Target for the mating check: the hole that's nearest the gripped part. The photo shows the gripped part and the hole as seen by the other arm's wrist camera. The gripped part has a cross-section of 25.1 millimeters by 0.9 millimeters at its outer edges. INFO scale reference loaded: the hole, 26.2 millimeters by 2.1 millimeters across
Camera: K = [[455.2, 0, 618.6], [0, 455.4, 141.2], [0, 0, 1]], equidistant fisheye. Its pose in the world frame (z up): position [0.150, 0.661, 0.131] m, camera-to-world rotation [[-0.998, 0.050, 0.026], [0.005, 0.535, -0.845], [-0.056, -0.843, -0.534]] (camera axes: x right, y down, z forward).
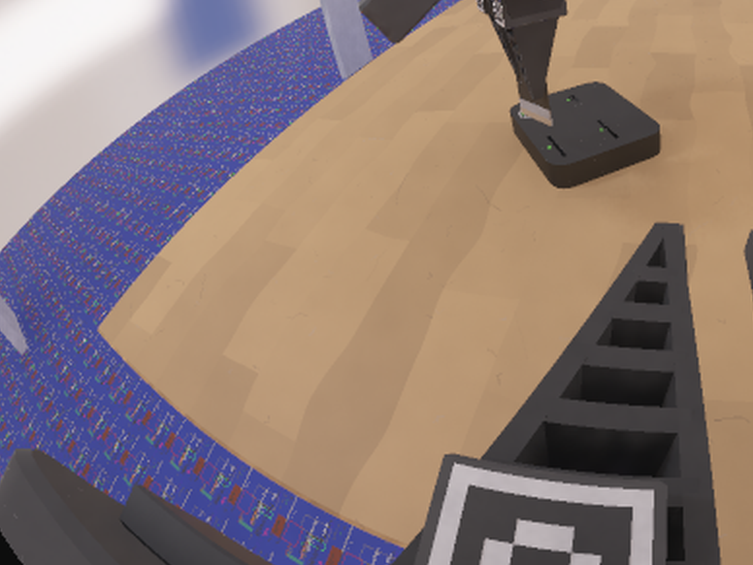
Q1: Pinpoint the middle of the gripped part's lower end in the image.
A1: (536, 119)

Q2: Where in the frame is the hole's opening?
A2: (556, 145)

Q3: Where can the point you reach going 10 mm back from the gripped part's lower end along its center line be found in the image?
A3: (534, 103)

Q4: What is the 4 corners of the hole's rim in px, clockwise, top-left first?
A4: (546, 136), (549, 135), (566, 155), (563, 156)

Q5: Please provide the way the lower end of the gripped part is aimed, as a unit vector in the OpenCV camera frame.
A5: [0.03, 0.82, 0.57]

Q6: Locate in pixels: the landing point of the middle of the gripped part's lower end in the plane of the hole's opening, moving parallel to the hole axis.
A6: (541, 150)

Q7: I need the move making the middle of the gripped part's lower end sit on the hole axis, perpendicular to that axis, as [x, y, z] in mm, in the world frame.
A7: [-8.1, -4.4, 0.0]

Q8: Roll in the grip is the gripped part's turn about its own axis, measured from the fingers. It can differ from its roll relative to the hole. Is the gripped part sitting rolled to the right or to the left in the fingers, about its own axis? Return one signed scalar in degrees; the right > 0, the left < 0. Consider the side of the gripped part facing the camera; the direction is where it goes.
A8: +22

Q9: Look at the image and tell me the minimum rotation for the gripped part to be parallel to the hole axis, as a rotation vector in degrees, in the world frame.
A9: [3, 1, 0]

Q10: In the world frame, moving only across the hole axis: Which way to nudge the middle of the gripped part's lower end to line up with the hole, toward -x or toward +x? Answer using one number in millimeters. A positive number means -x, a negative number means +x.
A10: +8.1

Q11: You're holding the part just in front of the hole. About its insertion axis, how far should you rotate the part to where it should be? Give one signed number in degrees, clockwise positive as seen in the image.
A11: +22°

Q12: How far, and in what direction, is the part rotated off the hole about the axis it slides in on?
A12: 22 degrees counterclockwise

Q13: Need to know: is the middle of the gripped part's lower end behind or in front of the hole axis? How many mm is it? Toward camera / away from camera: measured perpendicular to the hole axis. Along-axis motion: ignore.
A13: In front, 2.6 mm

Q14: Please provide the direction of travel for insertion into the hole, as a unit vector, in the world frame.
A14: [0.00, 0.00, -1.00]
